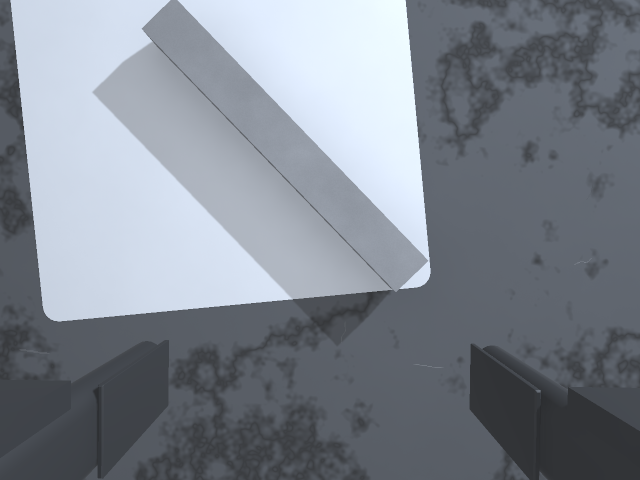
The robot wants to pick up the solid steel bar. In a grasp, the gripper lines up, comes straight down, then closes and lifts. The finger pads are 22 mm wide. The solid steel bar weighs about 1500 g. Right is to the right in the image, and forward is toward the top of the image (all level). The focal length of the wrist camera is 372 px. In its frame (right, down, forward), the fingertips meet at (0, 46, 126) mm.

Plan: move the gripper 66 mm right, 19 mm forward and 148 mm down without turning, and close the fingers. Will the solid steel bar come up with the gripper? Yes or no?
No

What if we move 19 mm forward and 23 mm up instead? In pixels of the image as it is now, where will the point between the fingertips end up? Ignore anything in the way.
(318, 337)

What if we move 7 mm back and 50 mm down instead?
(319, 349)
